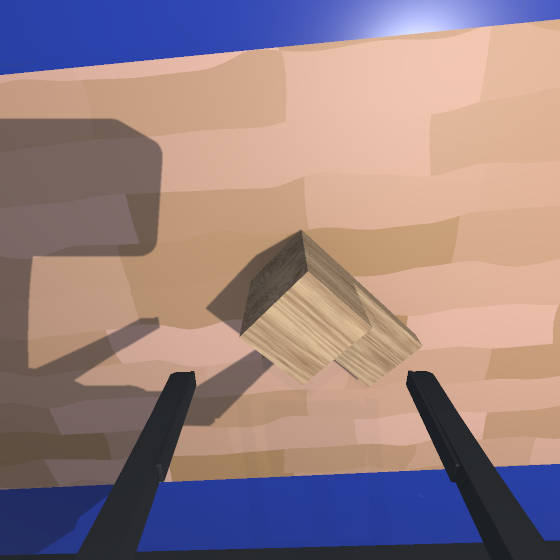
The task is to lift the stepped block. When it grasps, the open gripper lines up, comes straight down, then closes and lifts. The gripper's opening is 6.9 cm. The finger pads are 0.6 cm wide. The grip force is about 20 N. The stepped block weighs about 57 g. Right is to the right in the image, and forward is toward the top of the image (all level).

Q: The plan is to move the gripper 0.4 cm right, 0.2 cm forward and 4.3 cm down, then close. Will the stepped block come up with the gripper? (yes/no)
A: yes

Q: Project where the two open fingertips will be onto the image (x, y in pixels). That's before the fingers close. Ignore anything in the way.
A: (226, 310) and (384, 309)

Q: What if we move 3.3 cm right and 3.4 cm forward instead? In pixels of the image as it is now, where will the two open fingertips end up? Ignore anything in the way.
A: (299, 283) and (542, 281)

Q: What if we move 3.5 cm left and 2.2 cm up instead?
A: (47, 431) and (301, 431)
